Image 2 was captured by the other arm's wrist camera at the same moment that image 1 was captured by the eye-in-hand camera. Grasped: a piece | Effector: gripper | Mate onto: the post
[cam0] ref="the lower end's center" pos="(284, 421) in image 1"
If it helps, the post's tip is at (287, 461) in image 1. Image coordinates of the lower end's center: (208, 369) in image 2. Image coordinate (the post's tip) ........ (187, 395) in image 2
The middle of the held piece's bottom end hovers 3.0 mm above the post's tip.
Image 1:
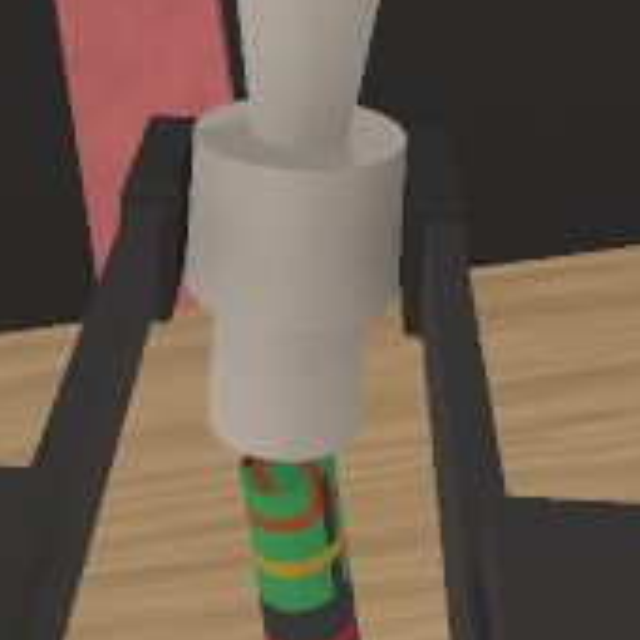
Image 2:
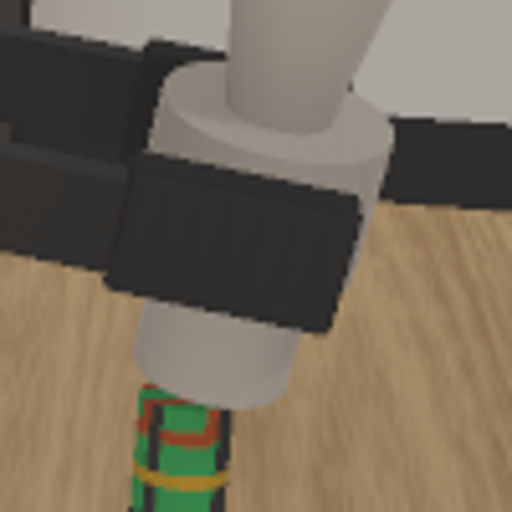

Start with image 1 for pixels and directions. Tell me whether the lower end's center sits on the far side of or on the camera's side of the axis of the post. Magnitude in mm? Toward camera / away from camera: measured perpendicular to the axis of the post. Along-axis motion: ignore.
1.9 mm to the far side
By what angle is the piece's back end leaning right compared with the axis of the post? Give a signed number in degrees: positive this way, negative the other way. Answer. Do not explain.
12
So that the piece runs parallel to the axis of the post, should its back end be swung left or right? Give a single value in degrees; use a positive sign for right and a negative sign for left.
-12
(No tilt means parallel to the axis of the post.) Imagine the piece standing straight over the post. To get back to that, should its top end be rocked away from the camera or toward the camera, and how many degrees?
Toward the camera, 7 degrees.
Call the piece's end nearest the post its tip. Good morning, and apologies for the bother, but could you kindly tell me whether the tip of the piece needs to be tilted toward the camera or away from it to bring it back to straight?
Away
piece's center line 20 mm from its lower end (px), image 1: (295, 222)
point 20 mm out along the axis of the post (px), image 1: (259, 275)
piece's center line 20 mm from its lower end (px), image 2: (255, 195)
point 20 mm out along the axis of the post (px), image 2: (204, 206)
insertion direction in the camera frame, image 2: [-0.04, 0.96, 0.29]
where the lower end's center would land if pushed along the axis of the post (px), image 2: (205, 397)
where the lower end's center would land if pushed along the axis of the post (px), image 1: (288, 449)
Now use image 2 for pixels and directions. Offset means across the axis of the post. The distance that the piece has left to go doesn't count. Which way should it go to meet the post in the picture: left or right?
Left
